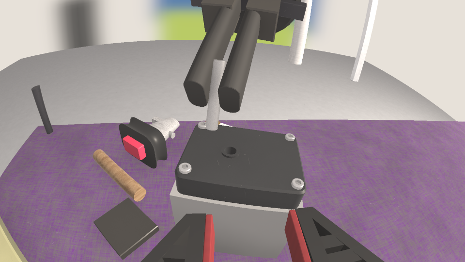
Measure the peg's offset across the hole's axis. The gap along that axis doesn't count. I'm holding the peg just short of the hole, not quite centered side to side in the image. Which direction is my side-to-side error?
Leftward.
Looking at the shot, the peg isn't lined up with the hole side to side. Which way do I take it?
Right
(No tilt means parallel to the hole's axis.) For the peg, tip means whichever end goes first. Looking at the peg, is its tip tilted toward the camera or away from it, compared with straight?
toward
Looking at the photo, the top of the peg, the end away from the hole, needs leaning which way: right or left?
left
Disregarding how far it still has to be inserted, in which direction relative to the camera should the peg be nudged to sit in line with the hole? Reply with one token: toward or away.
toward
